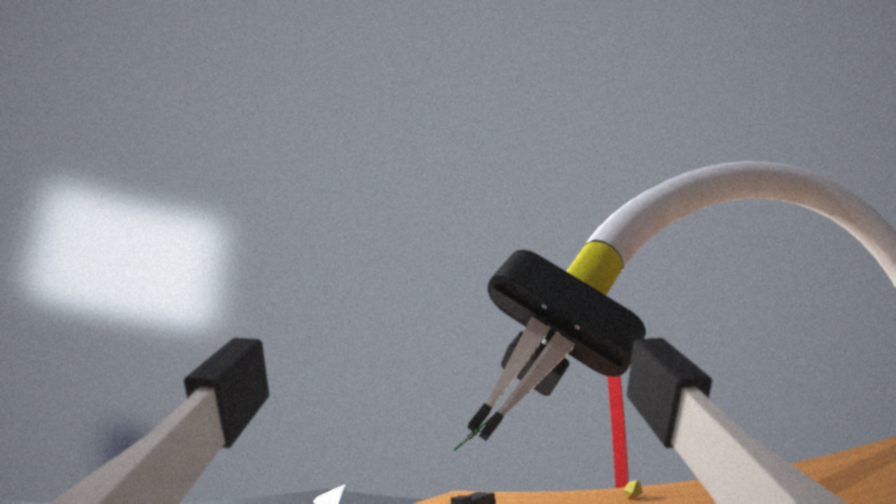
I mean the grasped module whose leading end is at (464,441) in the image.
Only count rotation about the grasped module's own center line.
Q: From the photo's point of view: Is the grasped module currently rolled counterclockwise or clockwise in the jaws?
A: Clockwise

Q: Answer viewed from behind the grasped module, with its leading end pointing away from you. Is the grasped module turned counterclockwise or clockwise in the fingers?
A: Counterclockwise

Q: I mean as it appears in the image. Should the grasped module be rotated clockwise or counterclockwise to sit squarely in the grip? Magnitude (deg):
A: Counterclockwise, 13°

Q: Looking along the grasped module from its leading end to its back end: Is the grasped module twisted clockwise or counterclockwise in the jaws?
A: Clockwise
